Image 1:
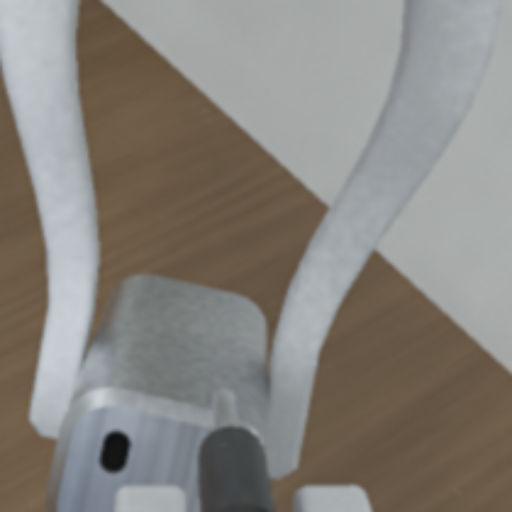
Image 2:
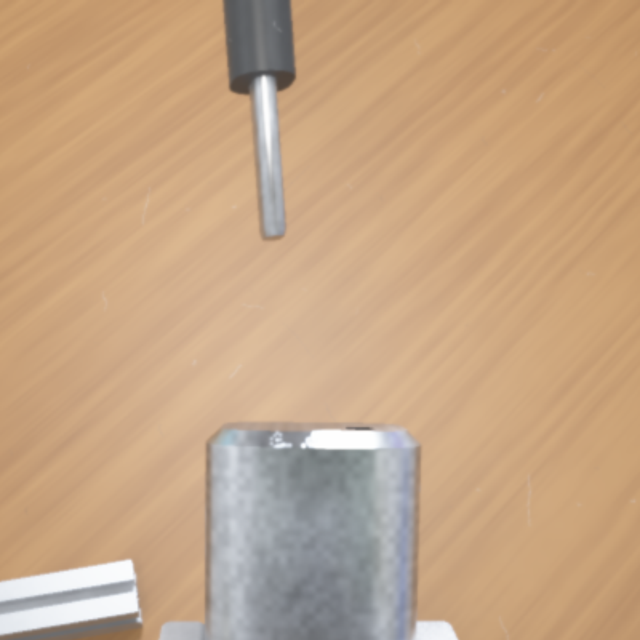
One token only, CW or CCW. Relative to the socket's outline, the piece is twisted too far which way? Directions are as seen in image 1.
CCW
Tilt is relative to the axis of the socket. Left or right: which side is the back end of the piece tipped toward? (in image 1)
Right
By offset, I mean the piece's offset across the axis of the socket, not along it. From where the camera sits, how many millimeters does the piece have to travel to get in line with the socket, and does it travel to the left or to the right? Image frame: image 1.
10.7 mm, to the left
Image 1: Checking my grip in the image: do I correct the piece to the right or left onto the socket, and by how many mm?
Left, 10.7 mm
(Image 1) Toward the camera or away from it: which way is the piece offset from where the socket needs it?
Toward
